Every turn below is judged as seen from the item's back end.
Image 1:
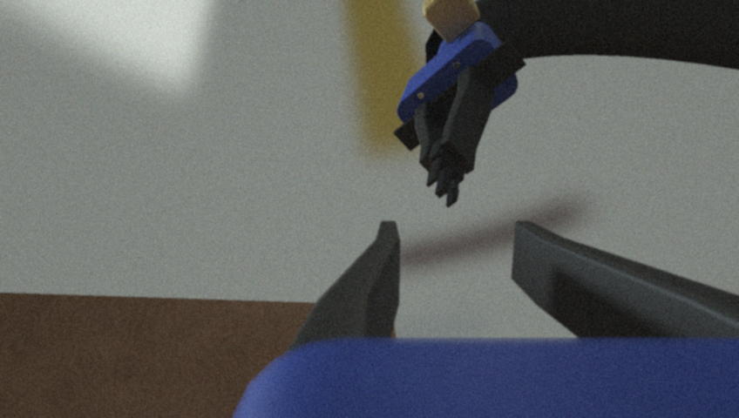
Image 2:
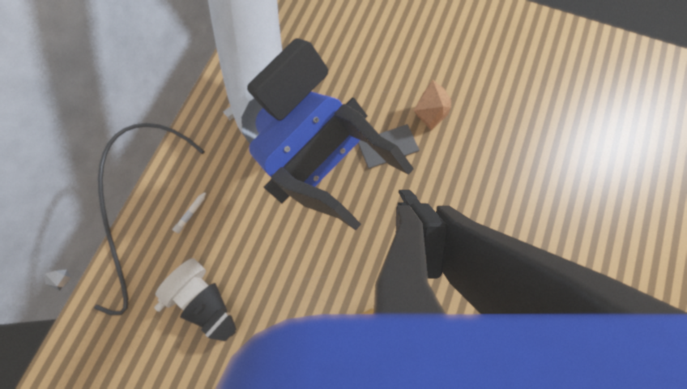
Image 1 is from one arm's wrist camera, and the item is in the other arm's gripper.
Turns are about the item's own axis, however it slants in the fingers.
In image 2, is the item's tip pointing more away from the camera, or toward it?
away
